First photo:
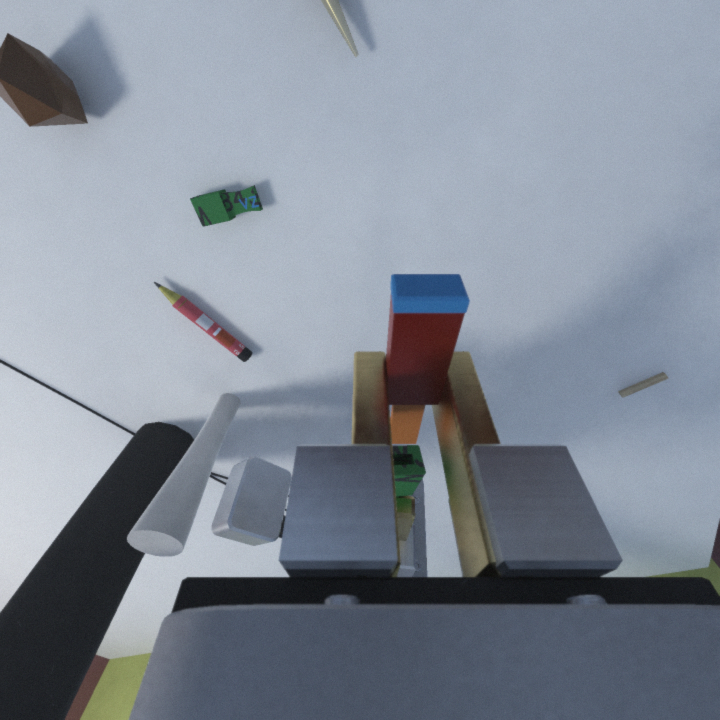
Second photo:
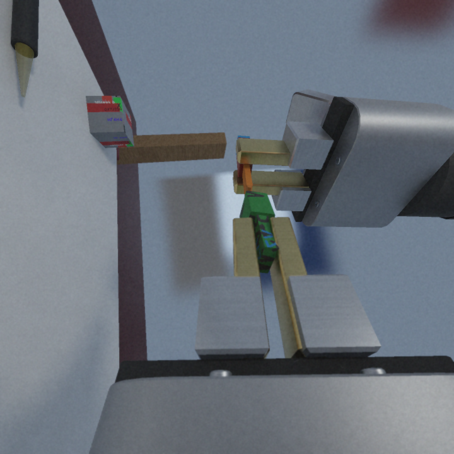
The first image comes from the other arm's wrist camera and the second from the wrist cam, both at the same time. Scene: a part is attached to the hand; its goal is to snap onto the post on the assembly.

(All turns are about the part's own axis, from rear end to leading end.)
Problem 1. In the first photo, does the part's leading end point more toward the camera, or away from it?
toward

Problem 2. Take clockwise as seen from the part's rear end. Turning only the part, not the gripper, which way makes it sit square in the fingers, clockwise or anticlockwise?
anticlockwise

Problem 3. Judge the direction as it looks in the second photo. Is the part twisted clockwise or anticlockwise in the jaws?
clockwise

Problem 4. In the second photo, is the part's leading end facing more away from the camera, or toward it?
away
